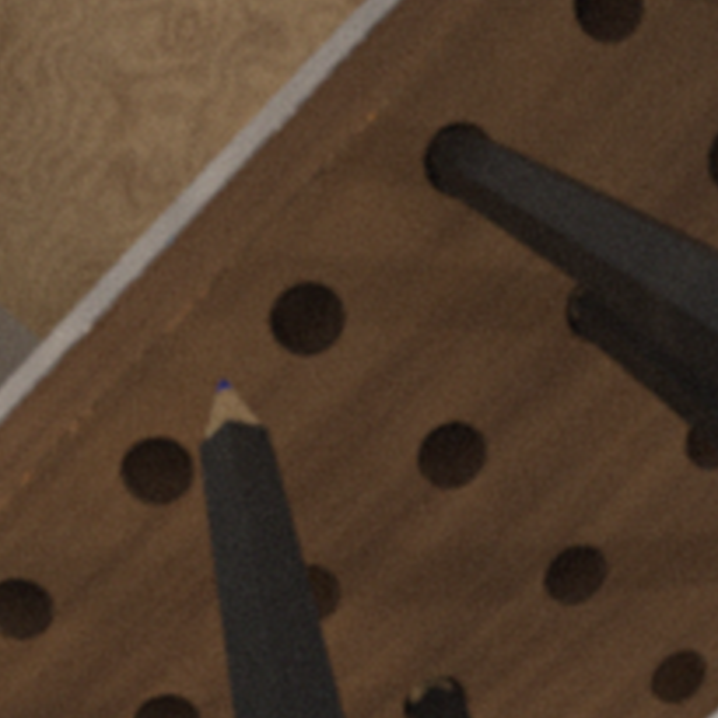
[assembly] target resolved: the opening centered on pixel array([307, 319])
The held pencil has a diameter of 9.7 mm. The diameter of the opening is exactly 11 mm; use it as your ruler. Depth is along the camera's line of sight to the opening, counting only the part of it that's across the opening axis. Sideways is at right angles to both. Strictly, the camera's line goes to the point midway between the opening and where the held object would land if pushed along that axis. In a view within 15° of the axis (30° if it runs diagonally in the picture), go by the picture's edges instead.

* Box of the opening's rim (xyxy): [268, 281, 345, 356]
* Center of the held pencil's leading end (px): (223, 383)
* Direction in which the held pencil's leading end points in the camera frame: [0.00, -0.35, 0.94]
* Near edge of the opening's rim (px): (293, 283)
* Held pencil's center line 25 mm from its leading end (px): (239, 462)
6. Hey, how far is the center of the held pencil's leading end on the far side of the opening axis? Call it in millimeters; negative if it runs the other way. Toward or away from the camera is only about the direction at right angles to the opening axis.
+1.1
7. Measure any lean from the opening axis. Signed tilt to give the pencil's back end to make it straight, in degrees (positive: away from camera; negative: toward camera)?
-2°
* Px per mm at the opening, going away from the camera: 6.8
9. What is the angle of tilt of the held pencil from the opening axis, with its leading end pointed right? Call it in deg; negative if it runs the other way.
+1
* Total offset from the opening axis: 13.9 mm
